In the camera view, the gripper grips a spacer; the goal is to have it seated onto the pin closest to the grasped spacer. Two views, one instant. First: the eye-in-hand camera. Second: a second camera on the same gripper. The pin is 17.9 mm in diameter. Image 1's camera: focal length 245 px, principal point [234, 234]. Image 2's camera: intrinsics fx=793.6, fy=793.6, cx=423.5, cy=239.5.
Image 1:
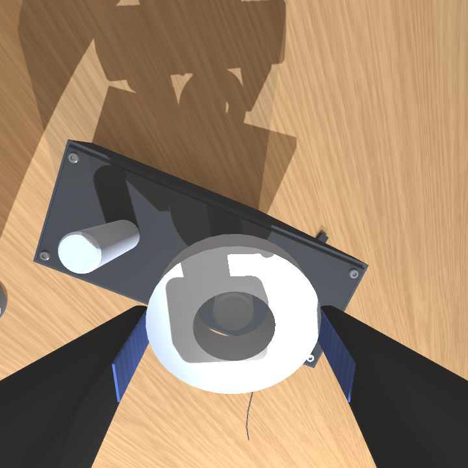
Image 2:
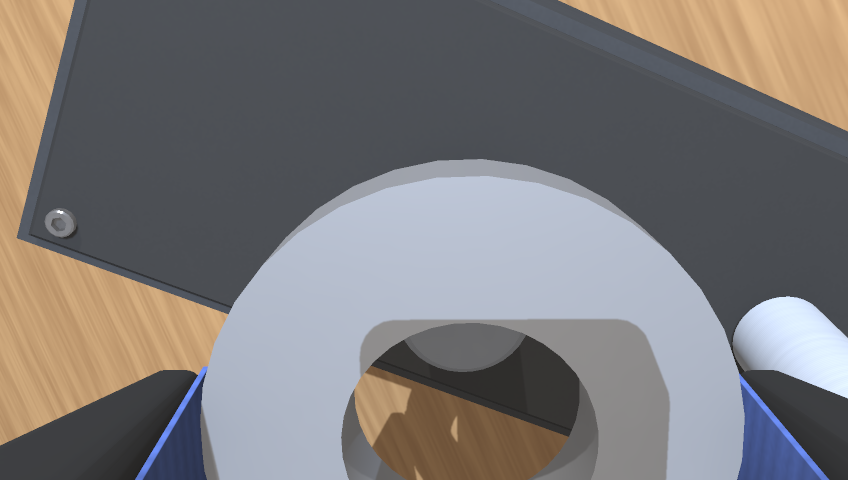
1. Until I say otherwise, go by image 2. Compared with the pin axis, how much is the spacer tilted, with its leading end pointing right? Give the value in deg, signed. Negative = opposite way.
0.8
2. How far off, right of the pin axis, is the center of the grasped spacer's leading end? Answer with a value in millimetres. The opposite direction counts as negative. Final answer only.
-1
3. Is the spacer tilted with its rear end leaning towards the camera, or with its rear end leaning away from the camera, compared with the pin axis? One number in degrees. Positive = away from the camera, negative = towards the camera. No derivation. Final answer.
-7.9
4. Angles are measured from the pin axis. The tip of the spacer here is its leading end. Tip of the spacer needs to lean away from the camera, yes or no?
No
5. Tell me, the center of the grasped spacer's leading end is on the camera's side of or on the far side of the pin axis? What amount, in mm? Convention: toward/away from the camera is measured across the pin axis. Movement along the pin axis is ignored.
7 mm to the far side
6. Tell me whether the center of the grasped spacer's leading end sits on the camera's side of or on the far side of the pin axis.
far side
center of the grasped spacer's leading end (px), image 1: [233, 306]
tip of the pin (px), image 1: [233, 313]
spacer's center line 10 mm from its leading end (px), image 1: [234, 322]
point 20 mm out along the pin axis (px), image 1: [233, 342]
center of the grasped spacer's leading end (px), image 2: [466, 395]
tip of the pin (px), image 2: [464, 317]
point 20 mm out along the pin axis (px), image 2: [473, 402]
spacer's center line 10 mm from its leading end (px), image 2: [468, 433]
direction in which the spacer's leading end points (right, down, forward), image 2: [0.03, -0.24, 0.97]
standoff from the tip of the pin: 8 mm
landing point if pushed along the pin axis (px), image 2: [463, 364]
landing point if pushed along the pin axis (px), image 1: [233, 298]
